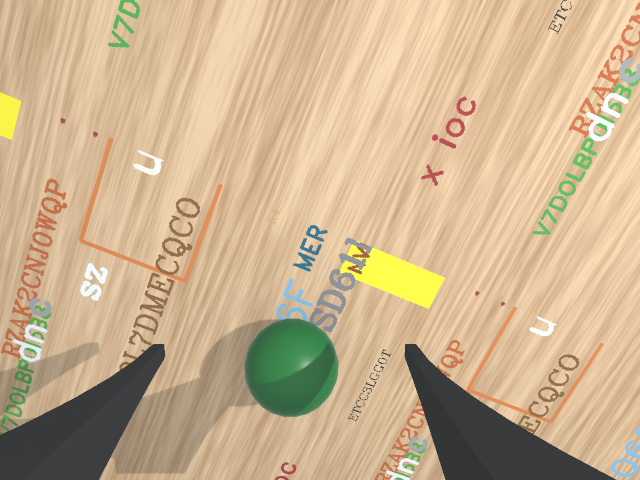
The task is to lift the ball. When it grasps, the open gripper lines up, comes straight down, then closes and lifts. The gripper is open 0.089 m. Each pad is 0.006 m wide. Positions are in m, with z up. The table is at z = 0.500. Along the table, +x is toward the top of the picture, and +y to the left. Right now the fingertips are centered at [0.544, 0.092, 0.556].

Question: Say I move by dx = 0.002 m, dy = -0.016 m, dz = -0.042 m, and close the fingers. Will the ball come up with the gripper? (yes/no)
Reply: no
